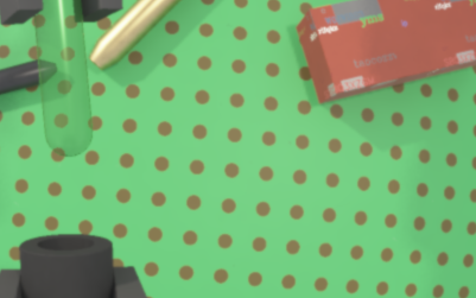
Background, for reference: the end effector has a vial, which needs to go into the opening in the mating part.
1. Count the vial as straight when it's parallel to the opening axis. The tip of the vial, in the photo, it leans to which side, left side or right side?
right

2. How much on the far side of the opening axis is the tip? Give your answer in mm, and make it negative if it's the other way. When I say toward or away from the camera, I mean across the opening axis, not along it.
-0.8

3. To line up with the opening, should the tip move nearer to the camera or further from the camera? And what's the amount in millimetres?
0.8 mm further

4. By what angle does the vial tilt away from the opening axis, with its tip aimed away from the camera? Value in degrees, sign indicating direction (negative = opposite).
-0.1
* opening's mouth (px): [66, 243]
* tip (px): [71, 156]
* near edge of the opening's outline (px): [66, 250]
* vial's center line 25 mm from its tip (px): [64, 80]
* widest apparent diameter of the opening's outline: 58 px
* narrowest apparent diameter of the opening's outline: 13 px
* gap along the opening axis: 29.4 mm
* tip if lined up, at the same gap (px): [63, 156]
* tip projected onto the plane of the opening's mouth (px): [73, 243]
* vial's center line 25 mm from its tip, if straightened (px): [69, 80]
